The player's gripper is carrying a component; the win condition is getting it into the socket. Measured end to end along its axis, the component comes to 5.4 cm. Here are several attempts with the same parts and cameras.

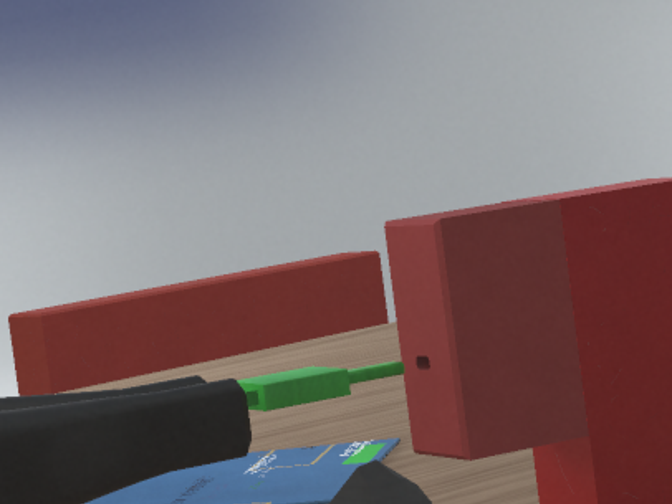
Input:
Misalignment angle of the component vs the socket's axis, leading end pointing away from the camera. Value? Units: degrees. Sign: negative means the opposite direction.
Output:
0.0
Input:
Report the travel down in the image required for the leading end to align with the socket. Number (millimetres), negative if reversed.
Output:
0
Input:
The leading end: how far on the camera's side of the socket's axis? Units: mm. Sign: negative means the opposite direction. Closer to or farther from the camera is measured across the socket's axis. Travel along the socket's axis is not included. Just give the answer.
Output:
0
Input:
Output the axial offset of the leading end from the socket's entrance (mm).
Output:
6 mm

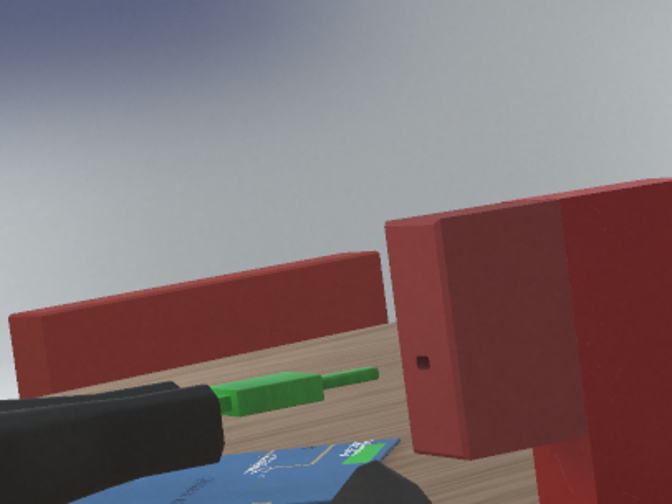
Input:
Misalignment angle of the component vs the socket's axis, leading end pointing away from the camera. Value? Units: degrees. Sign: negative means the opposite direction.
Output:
0.3
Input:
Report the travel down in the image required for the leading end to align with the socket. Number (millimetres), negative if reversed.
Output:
0
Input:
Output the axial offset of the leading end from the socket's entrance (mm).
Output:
12 mm

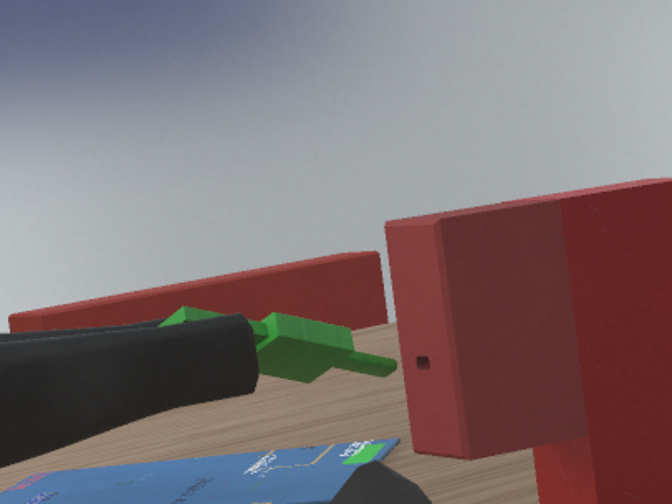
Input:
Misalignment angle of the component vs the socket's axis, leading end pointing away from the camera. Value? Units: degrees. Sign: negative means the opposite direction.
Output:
12.5
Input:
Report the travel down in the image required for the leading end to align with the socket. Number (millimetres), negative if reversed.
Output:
0
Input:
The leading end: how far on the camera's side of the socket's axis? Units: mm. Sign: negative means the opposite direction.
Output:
3
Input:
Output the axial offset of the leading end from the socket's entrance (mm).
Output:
10 mm

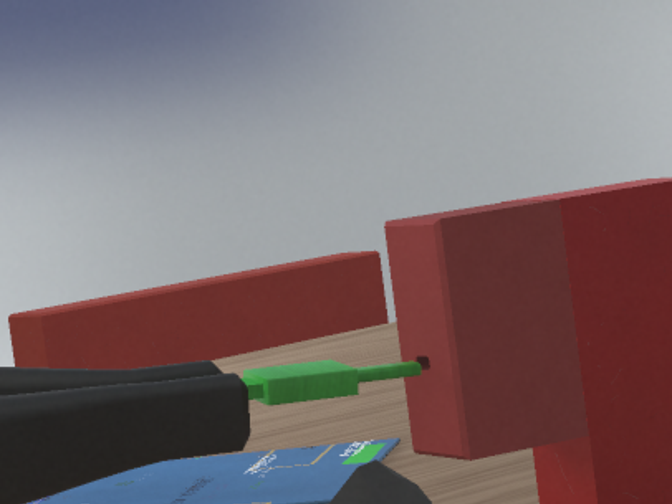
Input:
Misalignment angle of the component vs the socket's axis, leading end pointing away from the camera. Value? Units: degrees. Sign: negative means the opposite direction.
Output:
-7.7
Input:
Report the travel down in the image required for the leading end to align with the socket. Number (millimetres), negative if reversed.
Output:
-1
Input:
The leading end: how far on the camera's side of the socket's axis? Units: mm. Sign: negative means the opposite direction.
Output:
1
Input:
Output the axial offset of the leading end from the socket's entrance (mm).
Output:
2 mm

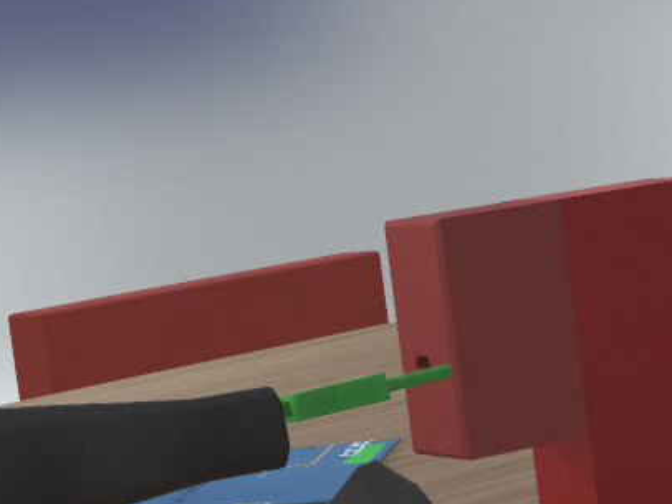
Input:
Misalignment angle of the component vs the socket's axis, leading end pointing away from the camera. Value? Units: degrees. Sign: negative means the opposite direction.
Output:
-6.5
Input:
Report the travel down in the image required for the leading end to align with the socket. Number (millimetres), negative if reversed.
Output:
-2
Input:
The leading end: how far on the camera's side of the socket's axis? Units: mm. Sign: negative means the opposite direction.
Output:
23
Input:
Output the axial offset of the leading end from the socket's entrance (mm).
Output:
9 mm

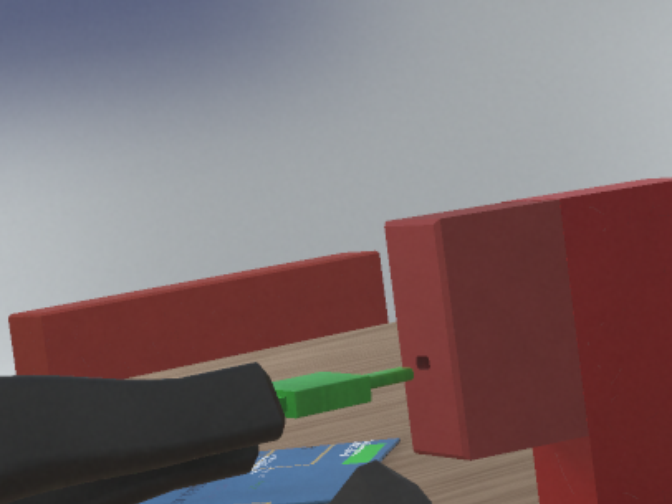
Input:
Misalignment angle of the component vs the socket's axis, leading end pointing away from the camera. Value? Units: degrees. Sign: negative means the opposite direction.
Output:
10.6
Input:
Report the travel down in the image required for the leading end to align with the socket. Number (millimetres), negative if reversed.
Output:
-1
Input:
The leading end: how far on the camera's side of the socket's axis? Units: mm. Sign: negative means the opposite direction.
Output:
3
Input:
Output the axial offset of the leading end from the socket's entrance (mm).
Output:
6 mm

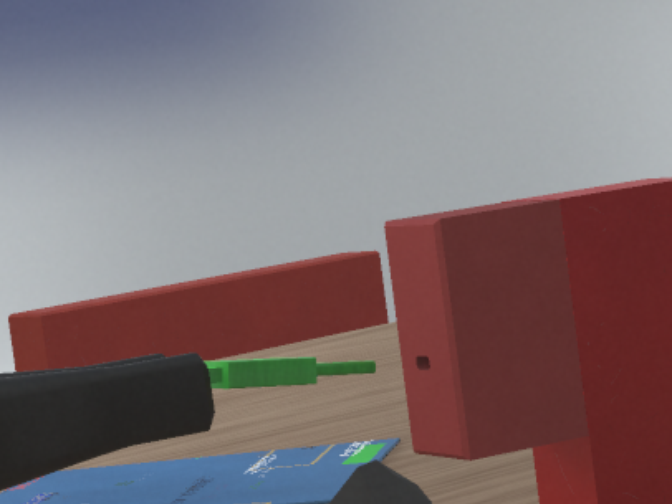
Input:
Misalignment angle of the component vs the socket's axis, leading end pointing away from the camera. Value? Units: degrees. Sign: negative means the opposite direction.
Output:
-1.6
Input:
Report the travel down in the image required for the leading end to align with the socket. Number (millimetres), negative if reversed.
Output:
1
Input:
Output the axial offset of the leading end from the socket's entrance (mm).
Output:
12 mm

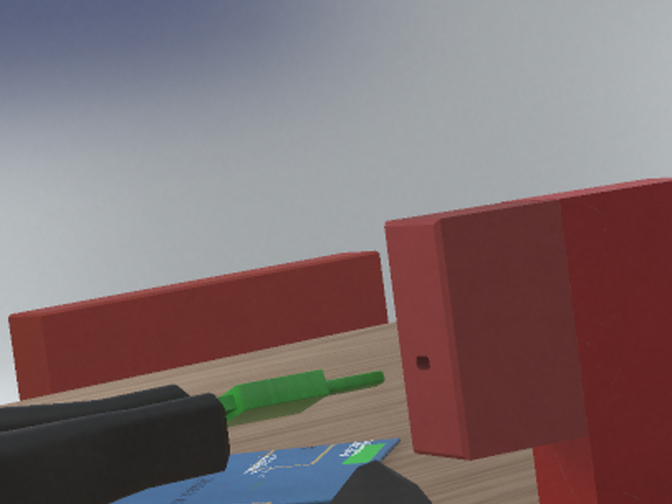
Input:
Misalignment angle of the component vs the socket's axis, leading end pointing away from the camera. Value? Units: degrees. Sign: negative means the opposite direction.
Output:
0.0
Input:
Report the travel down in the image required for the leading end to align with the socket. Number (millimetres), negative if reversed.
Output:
-1
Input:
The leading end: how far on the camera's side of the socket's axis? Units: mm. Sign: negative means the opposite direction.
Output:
0
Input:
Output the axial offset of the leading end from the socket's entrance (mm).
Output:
11 mm
